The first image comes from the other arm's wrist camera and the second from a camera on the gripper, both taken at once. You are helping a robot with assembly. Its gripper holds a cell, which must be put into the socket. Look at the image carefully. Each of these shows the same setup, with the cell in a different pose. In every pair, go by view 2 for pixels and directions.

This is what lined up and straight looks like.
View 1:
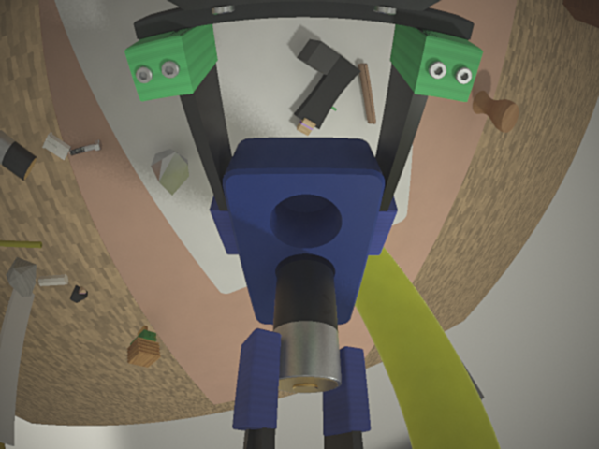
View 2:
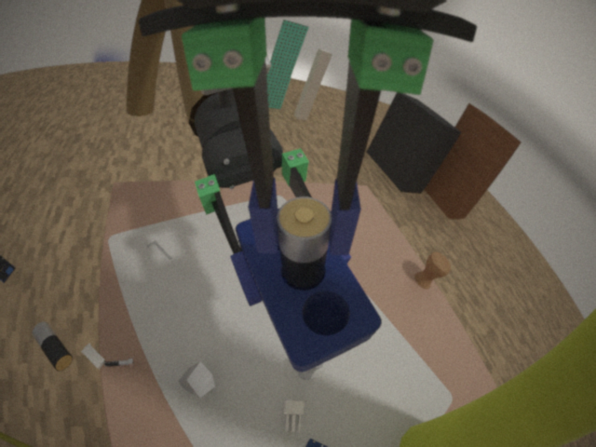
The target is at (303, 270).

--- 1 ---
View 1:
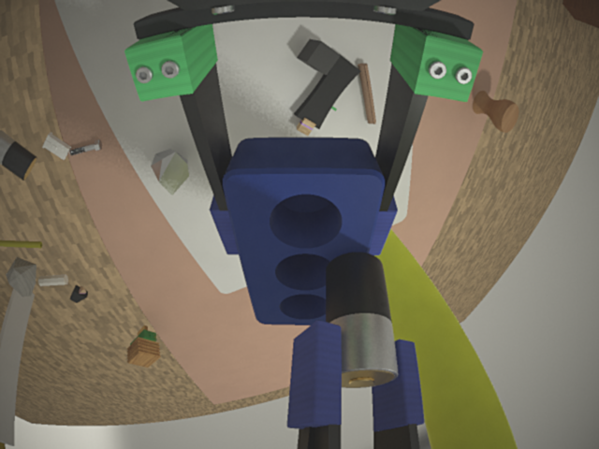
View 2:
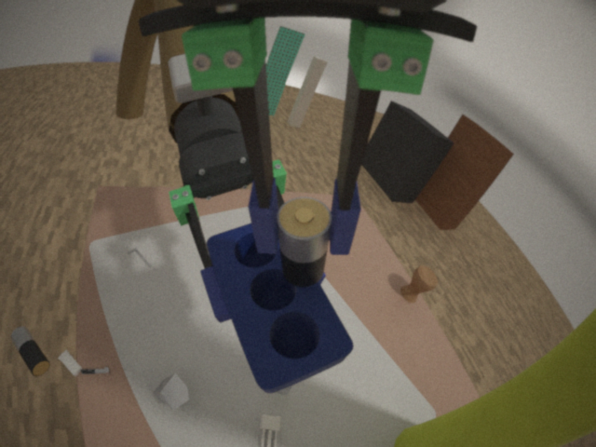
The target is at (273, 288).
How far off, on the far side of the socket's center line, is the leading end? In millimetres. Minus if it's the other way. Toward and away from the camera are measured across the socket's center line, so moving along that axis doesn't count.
13.4

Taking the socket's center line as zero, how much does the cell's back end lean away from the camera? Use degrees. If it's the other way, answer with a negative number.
-1

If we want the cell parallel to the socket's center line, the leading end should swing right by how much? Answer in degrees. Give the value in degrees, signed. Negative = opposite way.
-2

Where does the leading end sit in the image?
(303, 268)
